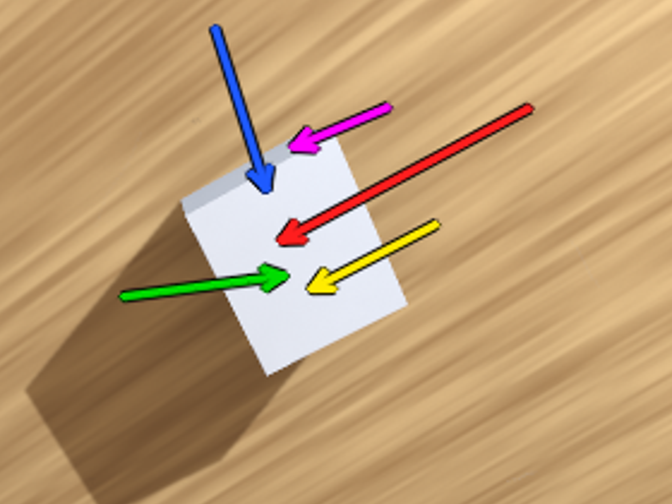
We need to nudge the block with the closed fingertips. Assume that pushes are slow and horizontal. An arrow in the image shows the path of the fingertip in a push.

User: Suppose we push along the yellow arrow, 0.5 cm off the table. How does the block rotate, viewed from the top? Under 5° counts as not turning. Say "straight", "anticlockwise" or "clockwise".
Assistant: clockwise
